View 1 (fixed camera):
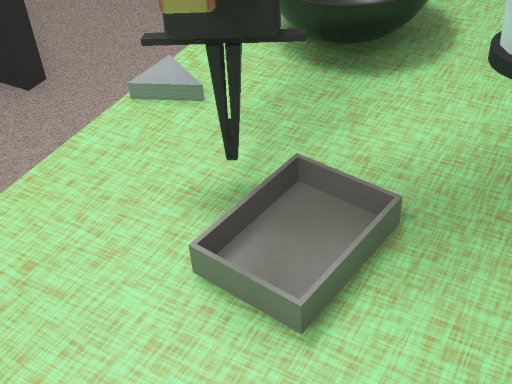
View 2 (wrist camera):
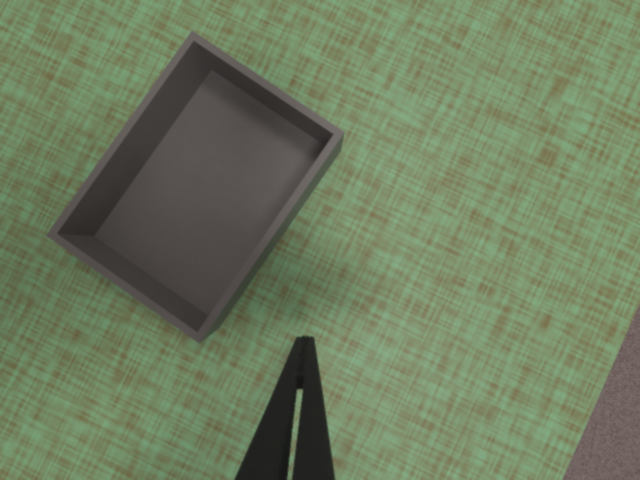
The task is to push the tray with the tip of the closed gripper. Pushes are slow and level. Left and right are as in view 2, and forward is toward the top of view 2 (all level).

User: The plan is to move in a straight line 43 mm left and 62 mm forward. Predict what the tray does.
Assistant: It slides along with almost no turn.
